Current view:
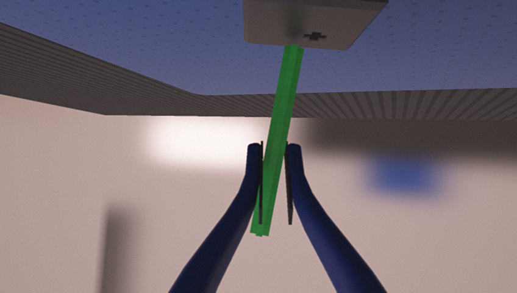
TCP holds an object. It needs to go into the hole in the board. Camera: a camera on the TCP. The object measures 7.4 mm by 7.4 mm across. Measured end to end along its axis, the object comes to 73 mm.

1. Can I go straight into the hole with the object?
No. Swing the object's back end 7.3° to the right and 4.3° nearer to the camera, pivoting on its tip. Twist it 3.7° clockwise, as seen from its back end. Shift the object 7.5 mm to the right and 4.7 mm nearer to the camera. Then push it straight in.
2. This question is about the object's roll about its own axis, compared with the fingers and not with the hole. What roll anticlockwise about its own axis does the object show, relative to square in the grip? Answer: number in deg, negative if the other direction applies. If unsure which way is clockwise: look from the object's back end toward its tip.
1.8
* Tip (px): (294, 47)
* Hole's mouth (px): (315, 36)
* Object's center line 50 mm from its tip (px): (270, 176)
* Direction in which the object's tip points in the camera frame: [0.18, -0.98, -0.04]
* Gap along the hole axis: 2.4 mm
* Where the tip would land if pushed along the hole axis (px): (294, 41)
